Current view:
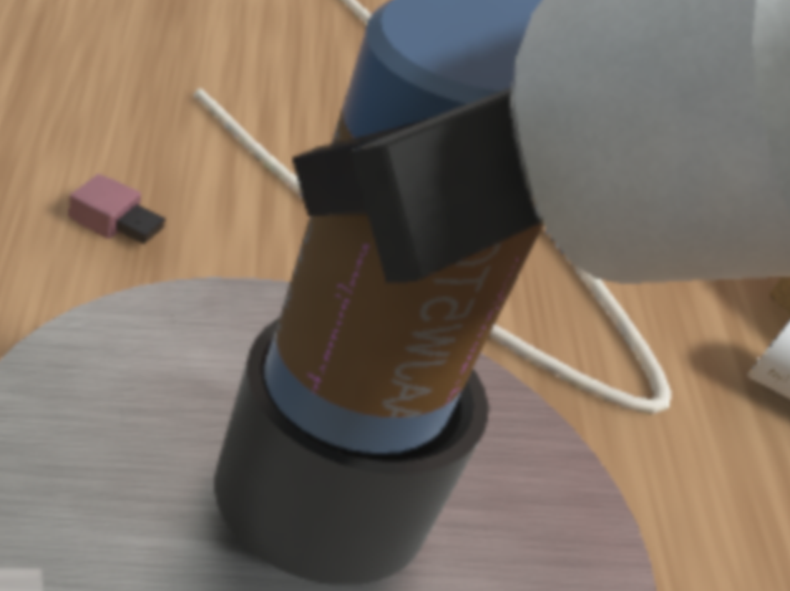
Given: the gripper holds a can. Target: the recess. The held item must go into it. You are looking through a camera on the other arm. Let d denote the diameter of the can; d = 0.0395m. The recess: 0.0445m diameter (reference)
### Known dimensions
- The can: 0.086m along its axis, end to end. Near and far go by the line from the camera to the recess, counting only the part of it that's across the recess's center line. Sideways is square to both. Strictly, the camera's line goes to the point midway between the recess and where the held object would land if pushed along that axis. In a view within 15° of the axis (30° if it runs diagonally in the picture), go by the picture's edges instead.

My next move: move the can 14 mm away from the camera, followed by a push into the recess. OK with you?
Yes. It's already straight, so go ahead.
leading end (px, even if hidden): (354, 389)
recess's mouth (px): (365, 383)
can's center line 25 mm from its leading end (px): (386, 307)
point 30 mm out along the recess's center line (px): (404, 287)
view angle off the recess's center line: 47°
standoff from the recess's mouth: 10 mm
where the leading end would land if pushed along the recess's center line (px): (342, 420)
